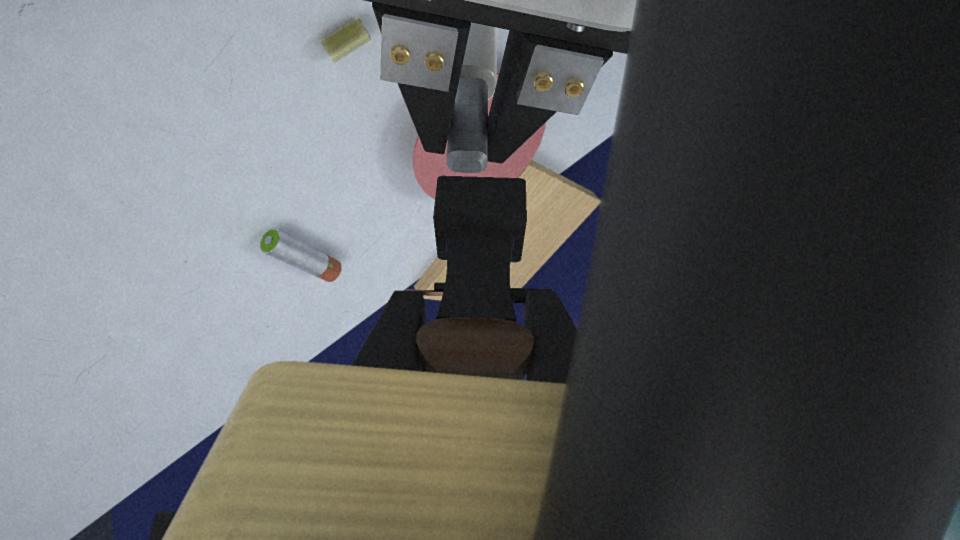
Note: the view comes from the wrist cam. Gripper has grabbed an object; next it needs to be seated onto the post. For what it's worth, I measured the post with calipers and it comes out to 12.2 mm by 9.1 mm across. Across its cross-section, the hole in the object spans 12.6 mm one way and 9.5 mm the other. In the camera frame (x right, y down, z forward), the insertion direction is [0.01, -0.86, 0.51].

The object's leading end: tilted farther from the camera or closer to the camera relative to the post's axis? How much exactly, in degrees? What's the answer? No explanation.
Farther, 2°
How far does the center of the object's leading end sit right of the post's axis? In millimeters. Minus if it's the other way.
+4.4
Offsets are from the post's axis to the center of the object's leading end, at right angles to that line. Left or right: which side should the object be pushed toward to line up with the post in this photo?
left
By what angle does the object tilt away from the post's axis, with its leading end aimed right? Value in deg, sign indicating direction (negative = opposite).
+1
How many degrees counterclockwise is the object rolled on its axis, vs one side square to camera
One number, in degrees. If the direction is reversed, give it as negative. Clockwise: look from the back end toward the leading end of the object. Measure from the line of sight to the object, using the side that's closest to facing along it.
+1
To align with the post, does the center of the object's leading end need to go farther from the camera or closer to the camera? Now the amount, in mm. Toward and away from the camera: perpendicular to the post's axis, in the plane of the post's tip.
Closer, 0.4 mm
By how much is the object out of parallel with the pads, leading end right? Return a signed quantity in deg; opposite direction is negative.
+2
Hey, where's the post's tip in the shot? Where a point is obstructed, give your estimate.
(466, 166)
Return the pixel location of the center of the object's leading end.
(481, 201)
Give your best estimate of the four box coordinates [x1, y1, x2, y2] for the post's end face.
[452, 160, 480, 172]
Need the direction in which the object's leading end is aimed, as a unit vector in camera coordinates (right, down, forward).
[0.03, -0.84, 0.55]
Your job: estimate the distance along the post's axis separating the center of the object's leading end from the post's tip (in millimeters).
12.8 mm
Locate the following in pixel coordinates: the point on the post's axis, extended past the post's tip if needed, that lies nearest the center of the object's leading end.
(465, 200)
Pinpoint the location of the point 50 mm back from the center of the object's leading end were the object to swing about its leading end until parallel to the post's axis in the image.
(478, 372)
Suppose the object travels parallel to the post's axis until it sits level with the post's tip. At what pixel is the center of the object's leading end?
(481, 168)
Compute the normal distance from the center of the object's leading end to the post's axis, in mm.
4.4 mm
